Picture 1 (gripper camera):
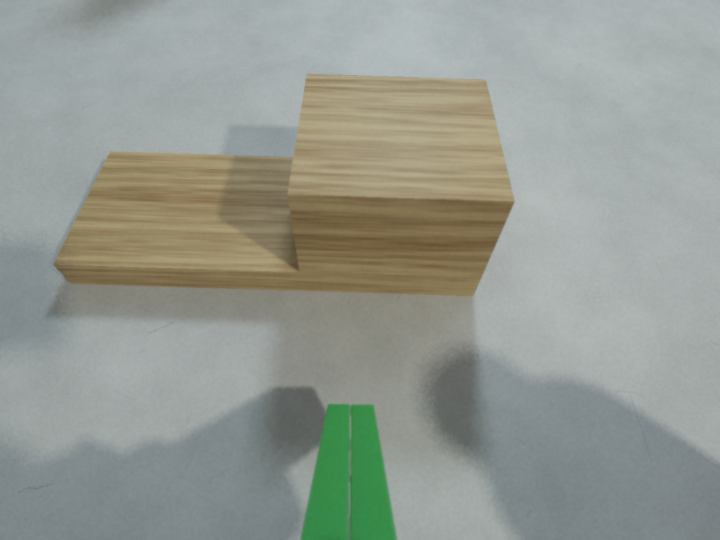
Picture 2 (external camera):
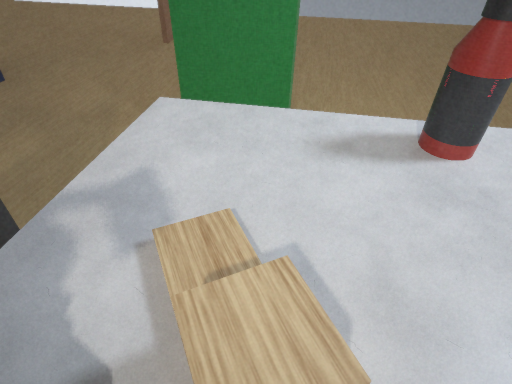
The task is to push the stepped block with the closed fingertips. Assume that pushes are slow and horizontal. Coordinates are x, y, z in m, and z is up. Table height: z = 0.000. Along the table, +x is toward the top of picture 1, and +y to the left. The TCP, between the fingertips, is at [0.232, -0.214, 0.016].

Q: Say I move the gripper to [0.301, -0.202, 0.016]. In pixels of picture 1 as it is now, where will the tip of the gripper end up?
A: [318, 211]

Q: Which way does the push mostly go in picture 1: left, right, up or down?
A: up

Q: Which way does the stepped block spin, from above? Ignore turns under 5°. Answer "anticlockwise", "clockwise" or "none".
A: clockwise

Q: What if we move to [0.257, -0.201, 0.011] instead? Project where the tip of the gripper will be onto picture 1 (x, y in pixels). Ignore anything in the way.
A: [308, 342]

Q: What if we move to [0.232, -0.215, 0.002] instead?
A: [355, 440]

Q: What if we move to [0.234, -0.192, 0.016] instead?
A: [262, 418]
